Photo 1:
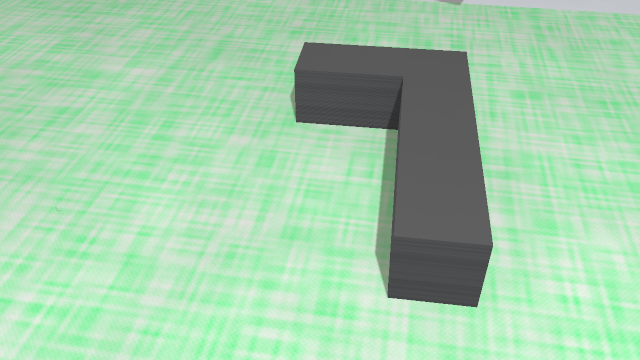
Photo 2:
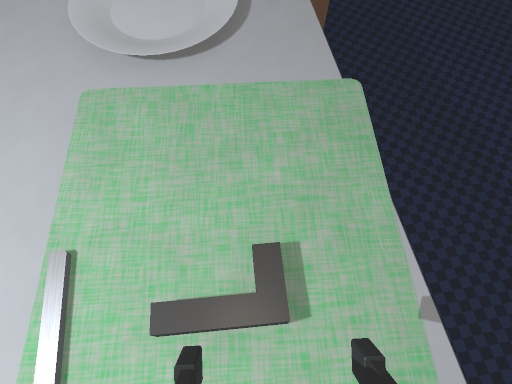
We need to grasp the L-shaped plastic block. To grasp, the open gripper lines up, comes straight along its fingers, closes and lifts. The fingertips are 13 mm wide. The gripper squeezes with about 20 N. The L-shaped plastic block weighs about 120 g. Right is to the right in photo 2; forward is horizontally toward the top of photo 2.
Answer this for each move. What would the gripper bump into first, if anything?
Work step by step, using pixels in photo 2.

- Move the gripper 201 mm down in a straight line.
Path of the gripper's tip: (277, 359) to (264, 357)
Height above the table: 190 mm to -11 mm
After 188 mm, a finger hits the table at (301, 363).
Answer: The table
